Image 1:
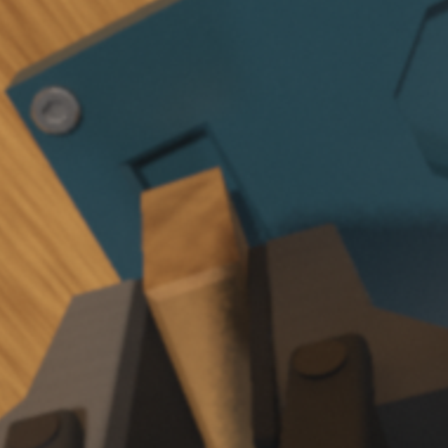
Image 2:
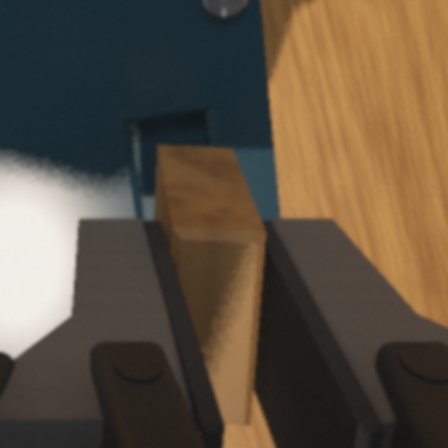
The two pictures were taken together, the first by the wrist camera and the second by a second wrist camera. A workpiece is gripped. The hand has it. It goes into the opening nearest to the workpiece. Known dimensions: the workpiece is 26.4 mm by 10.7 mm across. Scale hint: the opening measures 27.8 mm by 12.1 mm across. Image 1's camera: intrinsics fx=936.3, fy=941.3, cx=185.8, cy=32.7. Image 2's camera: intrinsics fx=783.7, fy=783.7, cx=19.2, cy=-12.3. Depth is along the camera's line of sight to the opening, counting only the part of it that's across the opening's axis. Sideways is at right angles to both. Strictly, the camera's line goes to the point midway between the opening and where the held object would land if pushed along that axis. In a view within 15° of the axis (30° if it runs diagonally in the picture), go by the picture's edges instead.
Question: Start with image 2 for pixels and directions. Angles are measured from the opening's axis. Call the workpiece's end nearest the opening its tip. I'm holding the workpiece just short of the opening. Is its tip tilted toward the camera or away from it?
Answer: Away from the camera.
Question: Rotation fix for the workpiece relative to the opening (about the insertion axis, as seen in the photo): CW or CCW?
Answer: CCW
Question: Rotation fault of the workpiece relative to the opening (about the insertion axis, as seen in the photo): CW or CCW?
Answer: CW
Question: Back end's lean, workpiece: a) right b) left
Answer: b
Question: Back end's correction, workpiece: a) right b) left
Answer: a
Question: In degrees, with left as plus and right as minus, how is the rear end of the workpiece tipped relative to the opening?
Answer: +4°
